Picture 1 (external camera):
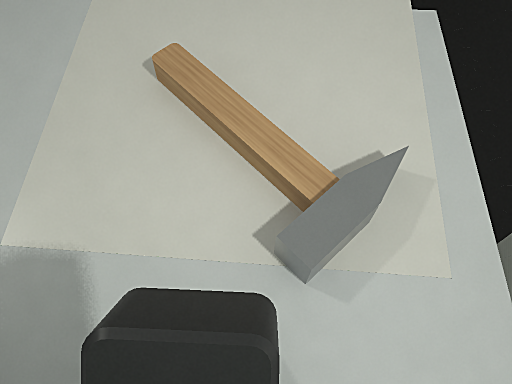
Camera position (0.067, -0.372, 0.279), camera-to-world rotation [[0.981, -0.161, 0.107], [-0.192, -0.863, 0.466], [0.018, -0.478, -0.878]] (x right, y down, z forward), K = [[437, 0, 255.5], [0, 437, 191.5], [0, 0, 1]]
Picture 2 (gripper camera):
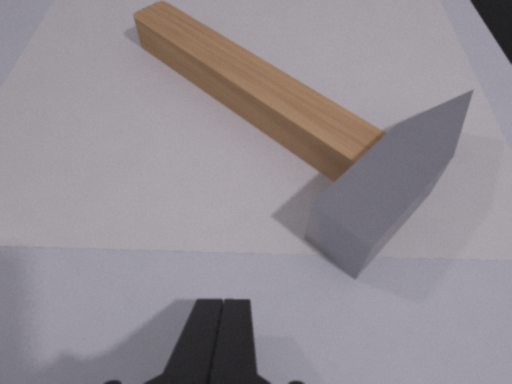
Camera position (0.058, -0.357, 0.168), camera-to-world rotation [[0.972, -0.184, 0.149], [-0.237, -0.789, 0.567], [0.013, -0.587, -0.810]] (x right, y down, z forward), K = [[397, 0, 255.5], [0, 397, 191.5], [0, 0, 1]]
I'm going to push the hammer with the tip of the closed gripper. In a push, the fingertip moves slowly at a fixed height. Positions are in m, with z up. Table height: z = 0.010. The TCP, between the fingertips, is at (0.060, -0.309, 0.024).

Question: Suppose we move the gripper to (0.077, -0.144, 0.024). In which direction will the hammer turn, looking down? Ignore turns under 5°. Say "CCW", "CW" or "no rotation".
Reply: CW
